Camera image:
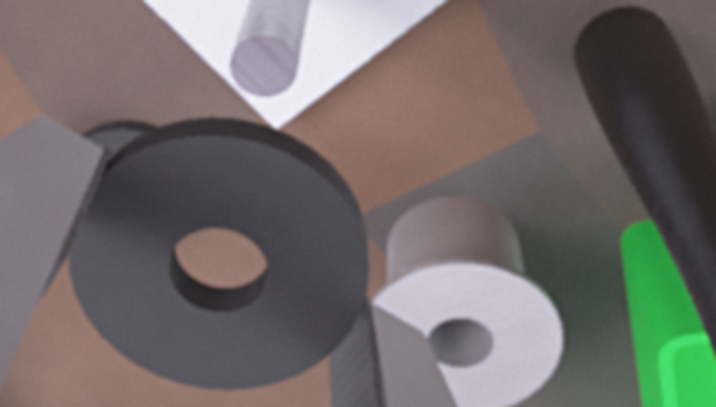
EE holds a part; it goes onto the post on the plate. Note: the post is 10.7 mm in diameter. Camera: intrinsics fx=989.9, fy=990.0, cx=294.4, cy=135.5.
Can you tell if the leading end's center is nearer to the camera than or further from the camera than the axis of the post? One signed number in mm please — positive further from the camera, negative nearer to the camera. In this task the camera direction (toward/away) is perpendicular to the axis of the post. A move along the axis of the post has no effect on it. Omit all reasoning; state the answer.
2.3
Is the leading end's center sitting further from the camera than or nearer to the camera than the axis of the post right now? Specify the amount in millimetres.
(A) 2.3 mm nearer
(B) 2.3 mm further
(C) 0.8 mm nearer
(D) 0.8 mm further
B
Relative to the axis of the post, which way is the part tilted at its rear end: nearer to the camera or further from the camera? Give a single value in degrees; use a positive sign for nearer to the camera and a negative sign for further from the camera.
5
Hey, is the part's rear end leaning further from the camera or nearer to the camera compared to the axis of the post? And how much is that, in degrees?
5° nearer
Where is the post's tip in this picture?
(263, 67)
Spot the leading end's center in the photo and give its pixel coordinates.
(222, 247)
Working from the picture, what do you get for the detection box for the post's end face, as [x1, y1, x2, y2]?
[229, 35, 298, 97]
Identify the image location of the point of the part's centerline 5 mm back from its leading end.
(218, 271)
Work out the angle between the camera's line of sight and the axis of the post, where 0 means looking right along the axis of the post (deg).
27
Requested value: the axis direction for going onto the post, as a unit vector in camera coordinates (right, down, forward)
[0.09, -0.51, 0.86]
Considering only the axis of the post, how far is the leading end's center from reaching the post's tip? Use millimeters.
42.3 mm
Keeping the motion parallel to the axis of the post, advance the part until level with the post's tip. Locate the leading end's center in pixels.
(264, 81)
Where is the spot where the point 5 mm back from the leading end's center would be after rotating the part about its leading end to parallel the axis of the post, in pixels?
(216, 274)
